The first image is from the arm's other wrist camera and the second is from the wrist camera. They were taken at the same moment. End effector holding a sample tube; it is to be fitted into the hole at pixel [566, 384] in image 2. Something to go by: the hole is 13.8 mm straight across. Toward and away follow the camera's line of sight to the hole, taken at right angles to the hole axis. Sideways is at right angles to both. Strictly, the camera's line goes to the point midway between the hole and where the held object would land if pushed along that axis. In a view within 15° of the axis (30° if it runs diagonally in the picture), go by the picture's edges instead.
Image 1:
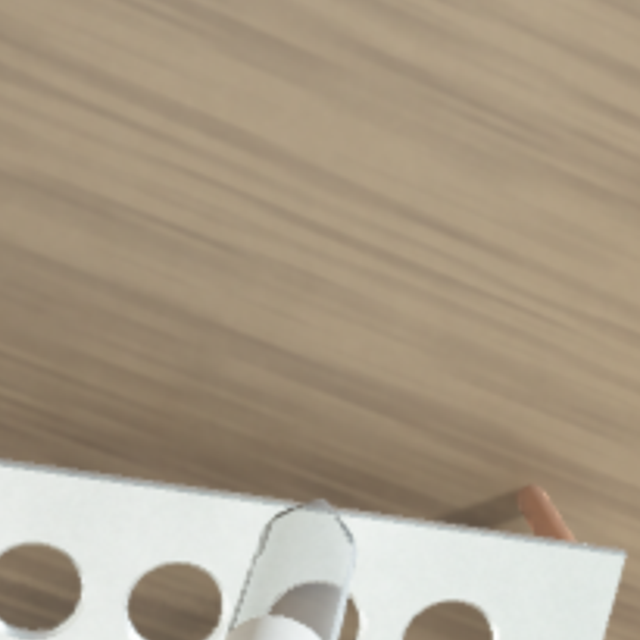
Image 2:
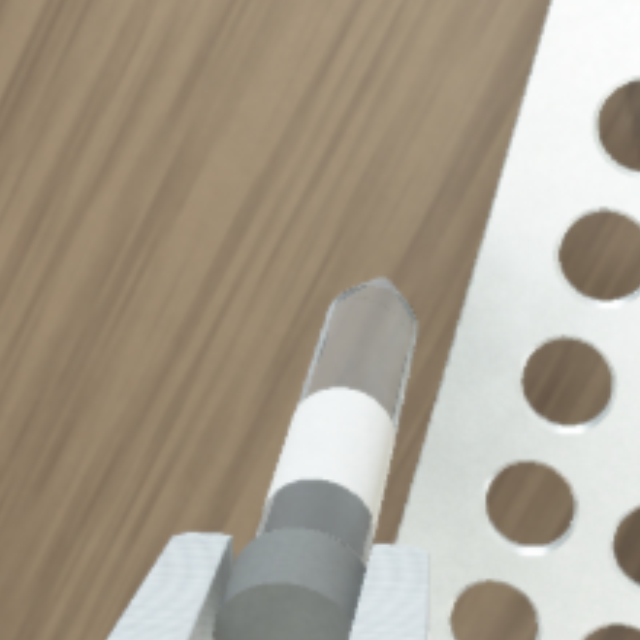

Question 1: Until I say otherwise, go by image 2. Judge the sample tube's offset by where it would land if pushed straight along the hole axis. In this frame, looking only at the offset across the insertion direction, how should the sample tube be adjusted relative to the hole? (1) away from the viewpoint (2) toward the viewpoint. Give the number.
1
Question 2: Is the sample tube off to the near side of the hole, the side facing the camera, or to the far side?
near
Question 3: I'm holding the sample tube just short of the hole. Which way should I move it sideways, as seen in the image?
Right.
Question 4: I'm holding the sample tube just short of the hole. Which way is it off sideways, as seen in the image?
Left.
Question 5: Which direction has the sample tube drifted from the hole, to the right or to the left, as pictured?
It has drifted to the left.
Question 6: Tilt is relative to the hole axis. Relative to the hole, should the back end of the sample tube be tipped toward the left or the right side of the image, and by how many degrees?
Toward the left side, 11.1 degrees
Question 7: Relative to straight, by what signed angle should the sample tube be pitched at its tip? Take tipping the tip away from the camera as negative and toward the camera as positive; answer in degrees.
-11.1°
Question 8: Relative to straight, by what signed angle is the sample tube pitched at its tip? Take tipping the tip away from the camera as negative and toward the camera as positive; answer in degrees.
+11.1°
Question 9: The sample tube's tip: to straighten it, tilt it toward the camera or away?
Away, by 11.1°.
